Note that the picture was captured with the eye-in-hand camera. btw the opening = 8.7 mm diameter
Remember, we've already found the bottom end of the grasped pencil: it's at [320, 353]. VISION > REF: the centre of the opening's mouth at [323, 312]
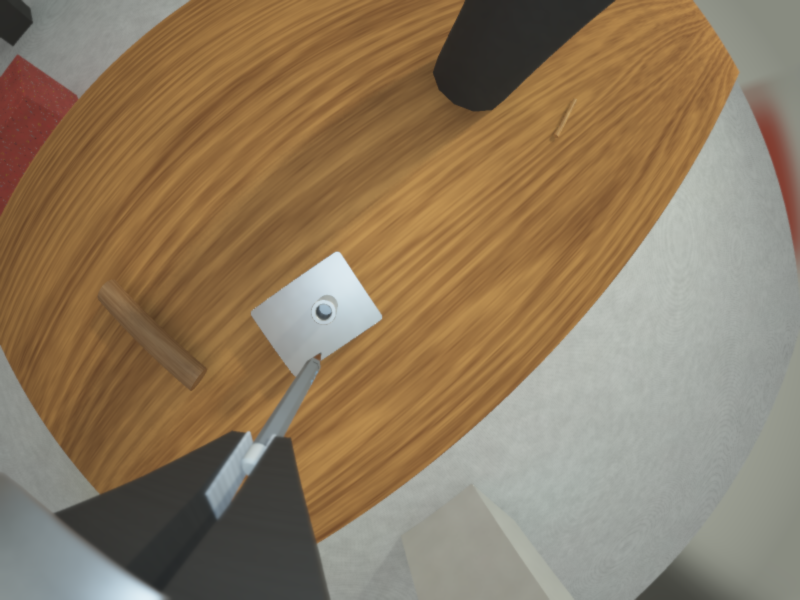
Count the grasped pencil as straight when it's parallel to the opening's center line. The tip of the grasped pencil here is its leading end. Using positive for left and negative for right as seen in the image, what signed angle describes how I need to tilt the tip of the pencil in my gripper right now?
9.5°
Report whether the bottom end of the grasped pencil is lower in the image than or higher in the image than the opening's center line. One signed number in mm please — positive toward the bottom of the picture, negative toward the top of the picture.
20.5
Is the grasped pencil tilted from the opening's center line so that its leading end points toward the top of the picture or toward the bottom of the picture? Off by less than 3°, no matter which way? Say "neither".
up
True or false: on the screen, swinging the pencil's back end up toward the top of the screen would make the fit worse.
False
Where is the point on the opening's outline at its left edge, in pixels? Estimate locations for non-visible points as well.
[315, 312]
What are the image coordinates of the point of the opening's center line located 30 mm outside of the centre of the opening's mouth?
[319, 319]
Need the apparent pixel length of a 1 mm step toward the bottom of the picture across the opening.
1.8
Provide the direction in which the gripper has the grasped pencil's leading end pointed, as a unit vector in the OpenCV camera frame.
[0.00, -0.21, 0.98]
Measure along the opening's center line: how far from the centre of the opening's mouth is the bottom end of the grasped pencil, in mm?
Can't tell exactly when looking along the axis: probably 3 to 22 mm. A look from the side would help.
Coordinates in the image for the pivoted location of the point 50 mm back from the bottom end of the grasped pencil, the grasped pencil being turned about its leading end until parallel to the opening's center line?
[312, 383]
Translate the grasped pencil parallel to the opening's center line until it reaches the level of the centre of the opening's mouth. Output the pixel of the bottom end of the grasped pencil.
[322, 348]
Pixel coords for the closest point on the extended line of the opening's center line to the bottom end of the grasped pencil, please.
[322, 314]
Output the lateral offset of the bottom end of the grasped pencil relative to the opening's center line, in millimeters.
20.6 mm
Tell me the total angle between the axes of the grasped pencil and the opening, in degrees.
12.3°
